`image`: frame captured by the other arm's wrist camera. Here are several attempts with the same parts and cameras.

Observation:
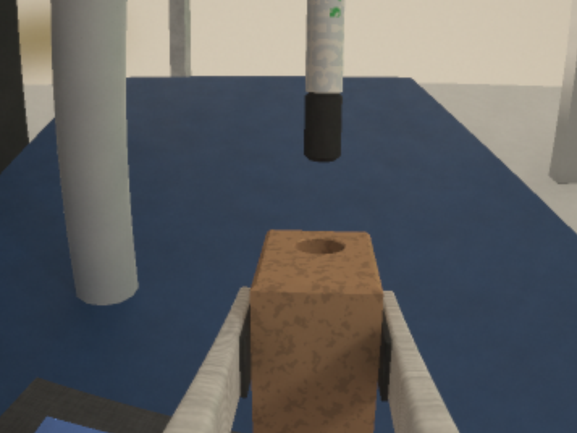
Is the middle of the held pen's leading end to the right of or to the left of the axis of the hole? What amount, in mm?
0.0 mm
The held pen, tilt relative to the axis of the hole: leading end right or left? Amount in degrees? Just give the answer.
0°
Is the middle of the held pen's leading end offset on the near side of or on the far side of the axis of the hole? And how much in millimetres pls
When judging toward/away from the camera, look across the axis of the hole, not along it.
0.1 mm to the near side
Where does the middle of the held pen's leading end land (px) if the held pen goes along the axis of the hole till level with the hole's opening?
(319, 245)

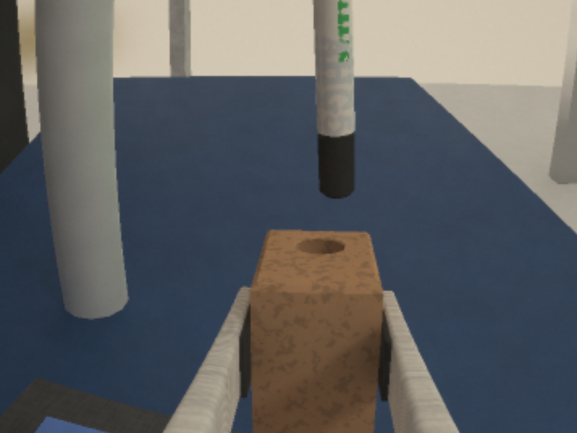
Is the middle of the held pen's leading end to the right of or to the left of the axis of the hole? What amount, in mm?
3.4 mm right
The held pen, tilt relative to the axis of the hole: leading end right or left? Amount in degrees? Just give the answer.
3° right
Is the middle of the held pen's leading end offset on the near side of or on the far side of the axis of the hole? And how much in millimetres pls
2.1 mm to the far side
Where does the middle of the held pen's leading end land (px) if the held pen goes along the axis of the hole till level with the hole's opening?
(335, 242)

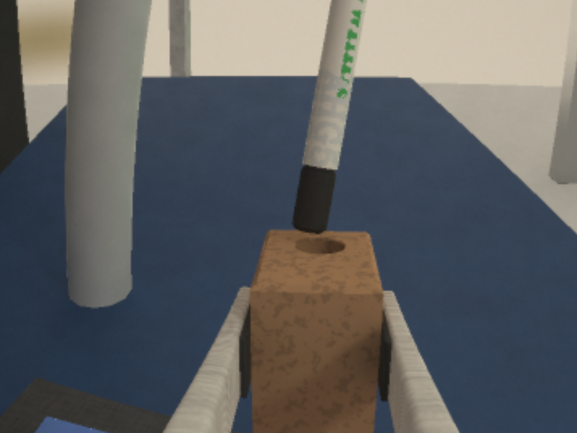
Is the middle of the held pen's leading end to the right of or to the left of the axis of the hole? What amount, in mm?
2.5 mm left
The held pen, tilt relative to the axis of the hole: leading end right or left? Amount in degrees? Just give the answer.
9° left
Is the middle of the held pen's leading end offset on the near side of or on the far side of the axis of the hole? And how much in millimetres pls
1.6 mm to the far side
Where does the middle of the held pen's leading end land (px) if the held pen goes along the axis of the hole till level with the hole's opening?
(308, 242)

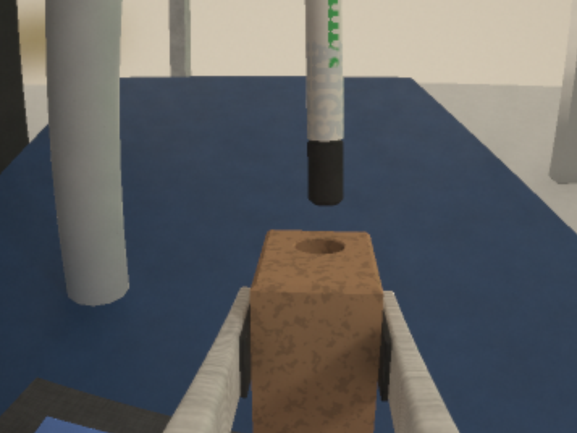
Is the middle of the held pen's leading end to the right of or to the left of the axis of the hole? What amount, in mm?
1.1 mm right
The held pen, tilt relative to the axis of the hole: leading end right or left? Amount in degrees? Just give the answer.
2° right
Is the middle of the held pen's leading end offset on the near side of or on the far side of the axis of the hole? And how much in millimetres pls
3.0 mm to the far side
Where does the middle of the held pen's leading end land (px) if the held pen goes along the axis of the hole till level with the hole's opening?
(324, 241)

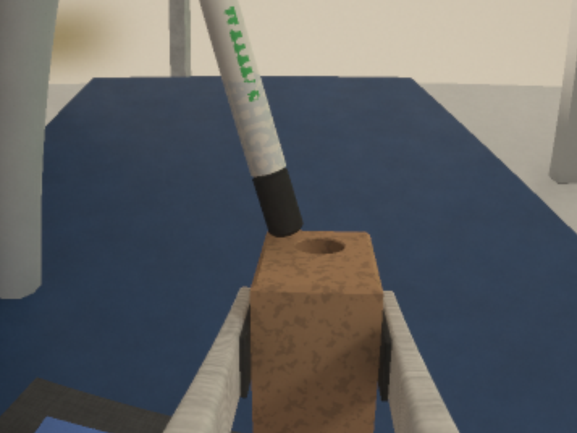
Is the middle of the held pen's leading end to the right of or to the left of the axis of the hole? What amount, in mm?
6.9 mm left
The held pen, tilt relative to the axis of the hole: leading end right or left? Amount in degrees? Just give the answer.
17° right
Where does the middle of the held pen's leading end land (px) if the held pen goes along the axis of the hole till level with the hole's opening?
(287, 244)

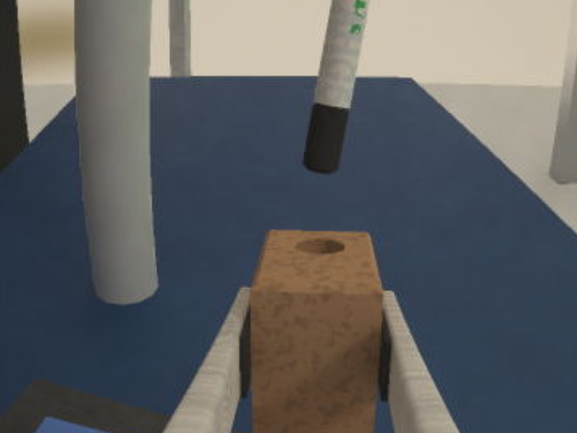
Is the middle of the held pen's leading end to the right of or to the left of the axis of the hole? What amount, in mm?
0.4 mm left
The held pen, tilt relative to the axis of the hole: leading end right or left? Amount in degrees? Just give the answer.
9° left
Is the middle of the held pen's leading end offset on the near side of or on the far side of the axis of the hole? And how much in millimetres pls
1.0 mm to the far side
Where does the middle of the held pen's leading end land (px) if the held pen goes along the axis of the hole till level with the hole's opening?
(317, 243)

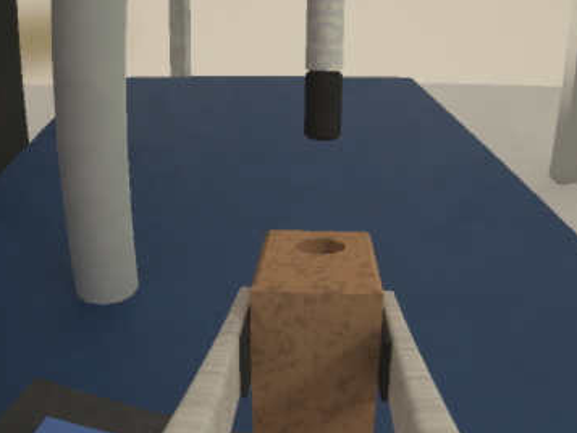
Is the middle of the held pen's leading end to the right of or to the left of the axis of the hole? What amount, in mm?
0.0 mm
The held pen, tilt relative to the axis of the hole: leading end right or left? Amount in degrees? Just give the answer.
0°
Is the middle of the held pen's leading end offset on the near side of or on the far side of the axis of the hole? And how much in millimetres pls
0.0 mm
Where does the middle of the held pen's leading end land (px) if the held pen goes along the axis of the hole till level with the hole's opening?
(319, 245)

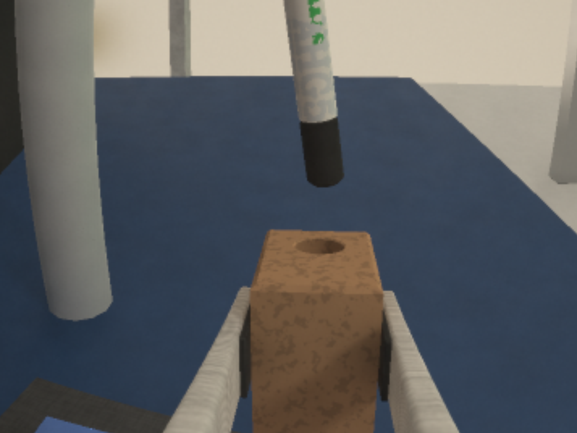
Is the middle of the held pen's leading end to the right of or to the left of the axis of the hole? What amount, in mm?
1.0 mm right
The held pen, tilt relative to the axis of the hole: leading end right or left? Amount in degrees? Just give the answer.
8° right
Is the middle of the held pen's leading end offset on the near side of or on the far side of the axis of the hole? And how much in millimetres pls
2.4 mm to the near side
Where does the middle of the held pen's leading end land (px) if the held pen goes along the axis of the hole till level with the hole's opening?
(324, 249)
